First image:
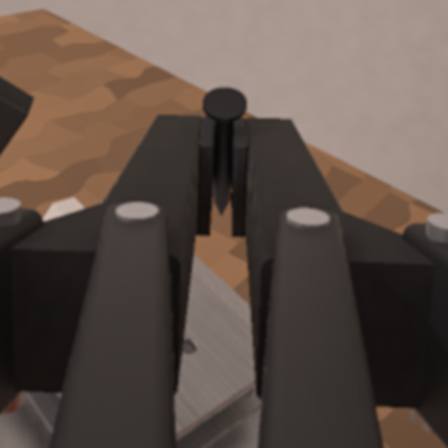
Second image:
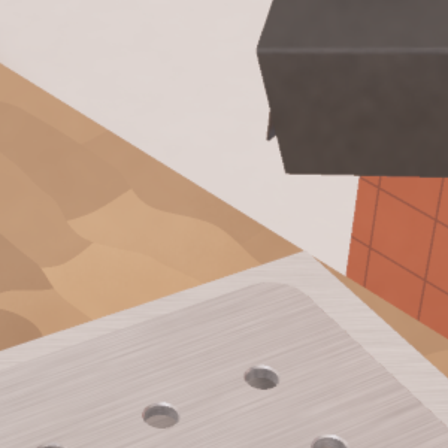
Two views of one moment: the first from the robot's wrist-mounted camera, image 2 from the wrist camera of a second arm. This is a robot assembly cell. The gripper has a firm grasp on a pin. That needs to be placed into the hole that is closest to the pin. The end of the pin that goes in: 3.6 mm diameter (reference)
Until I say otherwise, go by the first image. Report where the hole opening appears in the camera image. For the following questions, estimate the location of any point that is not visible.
(187, 345)
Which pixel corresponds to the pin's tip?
(221, 214)
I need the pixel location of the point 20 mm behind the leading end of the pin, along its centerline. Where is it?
(223, 151)
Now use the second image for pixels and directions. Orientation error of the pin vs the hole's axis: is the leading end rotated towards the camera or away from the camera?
Away
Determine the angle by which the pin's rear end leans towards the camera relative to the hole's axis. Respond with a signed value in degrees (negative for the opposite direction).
14
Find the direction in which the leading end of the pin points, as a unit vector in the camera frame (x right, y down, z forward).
[-0.36, 0.60, 0.72]
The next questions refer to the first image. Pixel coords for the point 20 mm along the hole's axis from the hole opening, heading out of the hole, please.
(205, 279)
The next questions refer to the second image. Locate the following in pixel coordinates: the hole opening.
(262, 377)
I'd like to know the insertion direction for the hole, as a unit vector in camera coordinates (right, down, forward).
[-0.09, 0.81, 0.57]
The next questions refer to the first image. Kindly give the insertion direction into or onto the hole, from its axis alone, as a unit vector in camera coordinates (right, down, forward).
[-0.21, 0.89, 0.40]
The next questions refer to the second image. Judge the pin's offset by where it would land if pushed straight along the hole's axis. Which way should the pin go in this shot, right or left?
It should go right.
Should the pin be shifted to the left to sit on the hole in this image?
No
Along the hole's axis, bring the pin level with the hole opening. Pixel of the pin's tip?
(246, 375)
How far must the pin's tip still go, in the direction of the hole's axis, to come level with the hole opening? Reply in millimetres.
35.7 mm
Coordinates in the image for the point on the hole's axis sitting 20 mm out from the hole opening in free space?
(275, 252)
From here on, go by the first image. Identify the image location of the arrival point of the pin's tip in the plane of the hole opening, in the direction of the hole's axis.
(187, 338)
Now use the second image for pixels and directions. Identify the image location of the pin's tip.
(268, 139)
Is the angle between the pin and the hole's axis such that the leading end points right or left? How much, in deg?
17 degrees left
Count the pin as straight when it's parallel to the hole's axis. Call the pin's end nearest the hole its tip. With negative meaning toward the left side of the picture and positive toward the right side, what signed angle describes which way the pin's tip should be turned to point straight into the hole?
+17°
